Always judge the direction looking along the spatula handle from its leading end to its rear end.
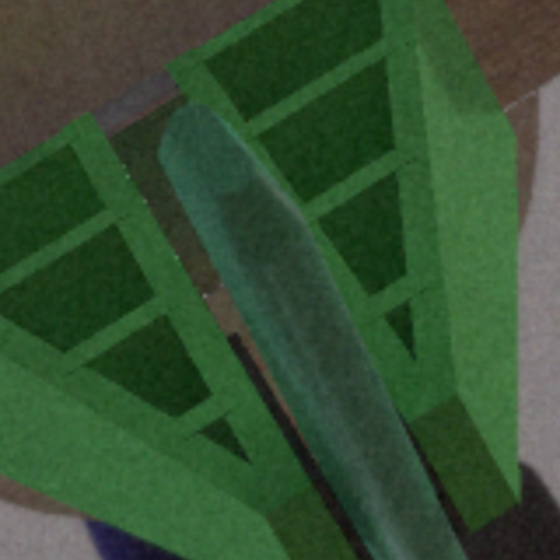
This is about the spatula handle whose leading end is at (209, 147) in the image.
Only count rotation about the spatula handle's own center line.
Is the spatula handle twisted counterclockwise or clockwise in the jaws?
counterclockwise

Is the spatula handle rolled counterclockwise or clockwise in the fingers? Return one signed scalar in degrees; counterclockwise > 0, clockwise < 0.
4
